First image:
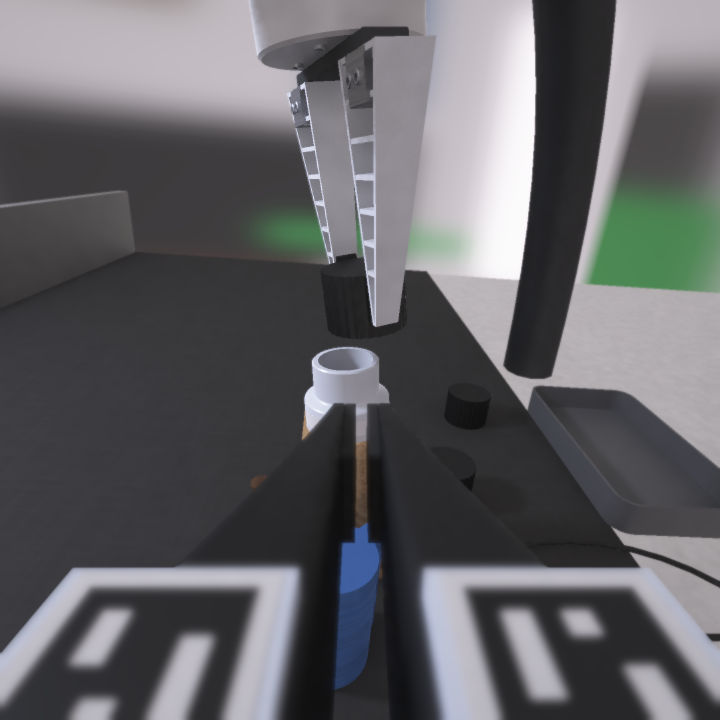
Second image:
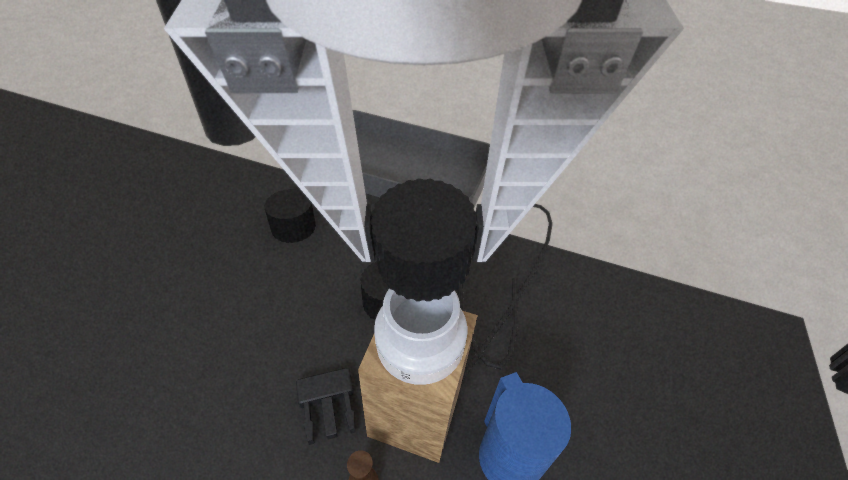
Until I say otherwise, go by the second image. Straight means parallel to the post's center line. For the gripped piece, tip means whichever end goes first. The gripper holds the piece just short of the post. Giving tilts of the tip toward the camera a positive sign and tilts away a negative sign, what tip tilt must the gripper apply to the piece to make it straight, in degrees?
+4°

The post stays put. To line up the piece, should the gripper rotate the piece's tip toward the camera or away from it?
Rotate the tip 4° toward the camera.

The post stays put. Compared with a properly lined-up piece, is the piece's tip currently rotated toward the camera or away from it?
The tip is rotated 4° away from the camera.

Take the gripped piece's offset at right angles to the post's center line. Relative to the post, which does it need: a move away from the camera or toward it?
toward

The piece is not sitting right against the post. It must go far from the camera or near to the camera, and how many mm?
Near to the camera, by 12.7 mm.
